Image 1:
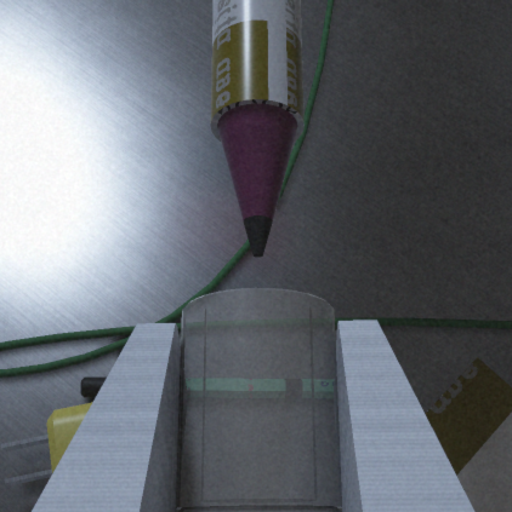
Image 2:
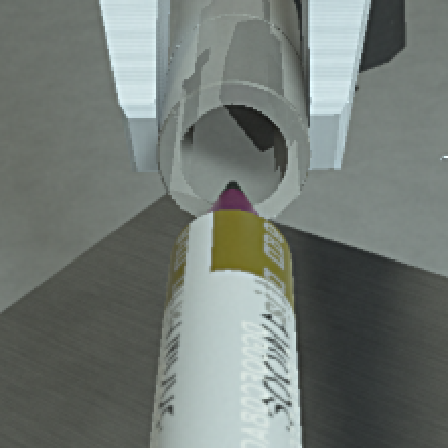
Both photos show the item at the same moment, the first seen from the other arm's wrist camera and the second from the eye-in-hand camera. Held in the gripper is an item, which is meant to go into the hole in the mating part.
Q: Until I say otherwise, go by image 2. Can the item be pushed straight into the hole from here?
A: Yes. It's lined up and straight, so slide it straight in.
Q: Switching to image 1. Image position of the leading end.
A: (258, 255)
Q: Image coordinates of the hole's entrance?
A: (258, 312)
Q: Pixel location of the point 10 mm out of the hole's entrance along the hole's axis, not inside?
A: (258, 253)
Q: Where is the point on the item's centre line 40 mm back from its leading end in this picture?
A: (257, 49)
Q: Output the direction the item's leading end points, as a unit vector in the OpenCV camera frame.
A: [0.01, 0.95, -0.31]
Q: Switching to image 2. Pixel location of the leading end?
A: (233, 186)
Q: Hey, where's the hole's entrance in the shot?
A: (233, 158)
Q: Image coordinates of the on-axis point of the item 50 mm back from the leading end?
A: (227, 377)
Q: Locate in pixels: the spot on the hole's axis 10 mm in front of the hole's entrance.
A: (232, 187)
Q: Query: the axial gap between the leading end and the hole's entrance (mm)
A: 9.7 mm
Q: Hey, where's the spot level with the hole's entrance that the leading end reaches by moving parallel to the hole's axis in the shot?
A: (233, 158)
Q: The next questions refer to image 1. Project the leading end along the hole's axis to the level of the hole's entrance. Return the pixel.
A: (258, 312)
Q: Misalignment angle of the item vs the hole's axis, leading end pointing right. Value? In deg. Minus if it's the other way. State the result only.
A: 0
